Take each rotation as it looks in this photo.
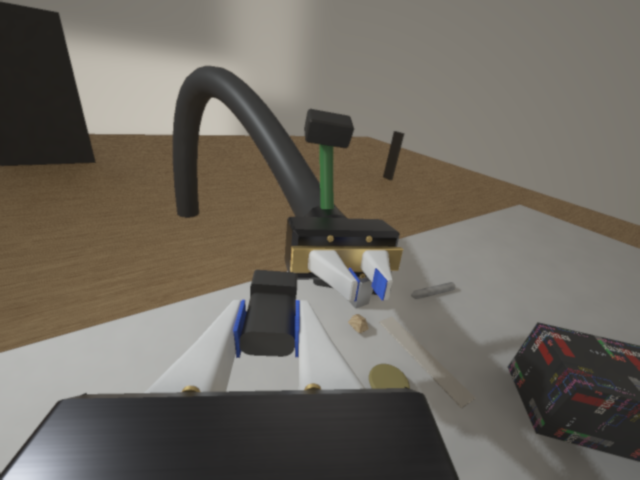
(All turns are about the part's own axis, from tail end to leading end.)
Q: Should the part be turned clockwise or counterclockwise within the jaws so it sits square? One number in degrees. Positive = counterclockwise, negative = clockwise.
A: 4
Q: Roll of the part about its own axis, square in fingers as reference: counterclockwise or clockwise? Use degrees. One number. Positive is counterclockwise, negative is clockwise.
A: -4
